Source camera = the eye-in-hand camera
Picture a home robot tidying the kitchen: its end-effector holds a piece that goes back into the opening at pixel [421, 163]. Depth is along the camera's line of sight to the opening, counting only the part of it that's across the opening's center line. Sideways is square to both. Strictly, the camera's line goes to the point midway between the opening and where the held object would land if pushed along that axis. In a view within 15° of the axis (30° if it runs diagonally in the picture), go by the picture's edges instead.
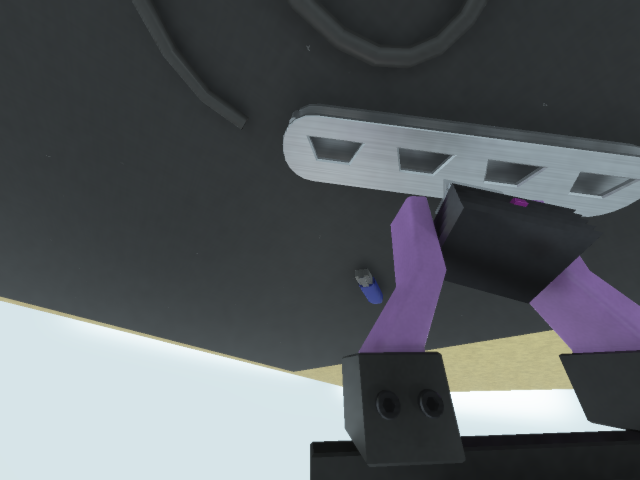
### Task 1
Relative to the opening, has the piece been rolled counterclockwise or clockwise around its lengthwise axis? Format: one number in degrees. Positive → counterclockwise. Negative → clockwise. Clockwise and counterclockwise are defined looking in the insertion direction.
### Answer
0

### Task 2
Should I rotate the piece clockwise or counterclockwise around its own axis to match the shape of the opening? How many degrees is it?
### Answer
0°

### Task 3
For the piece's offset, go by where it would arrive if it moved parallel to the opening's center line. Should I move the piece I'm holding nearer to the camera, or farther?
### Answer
I should move it nearer.

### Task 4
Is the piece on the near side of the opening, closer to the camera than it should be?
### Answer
No

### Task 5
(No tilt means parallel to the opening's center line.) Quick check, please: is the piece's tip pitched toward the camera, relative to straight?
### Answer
No

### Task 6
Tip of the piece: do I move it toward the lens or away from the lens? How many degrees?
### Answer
Toward the lens, 17°
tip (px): (465, 194)
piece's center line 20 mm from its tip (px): (478, 219)
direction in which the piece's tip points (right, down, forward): [0.27, -0.56, 0.78]
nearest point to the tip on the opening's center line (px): (428, 189)
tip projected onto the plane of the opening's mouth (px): (454, 167)
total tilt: 17°
